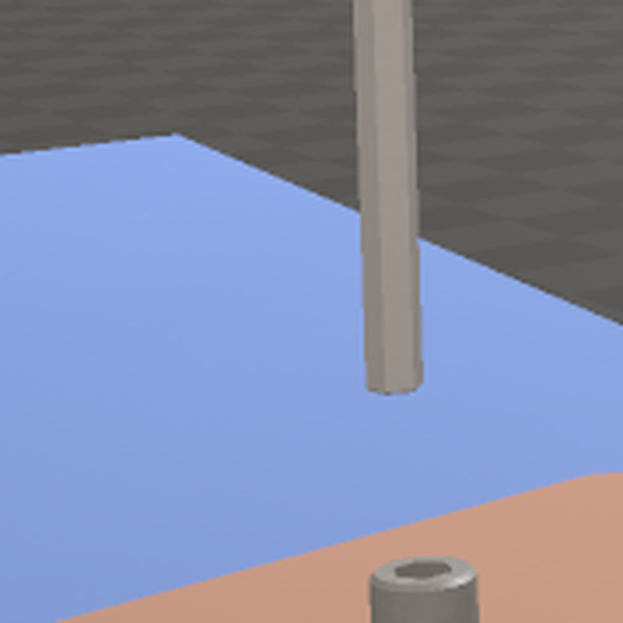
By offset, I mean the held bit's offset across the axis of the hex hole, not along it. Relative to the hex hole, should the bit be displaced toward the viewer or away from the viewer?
Toward the viewer
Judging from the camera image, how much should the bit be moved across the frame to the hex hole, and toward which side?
1 mm toward the right
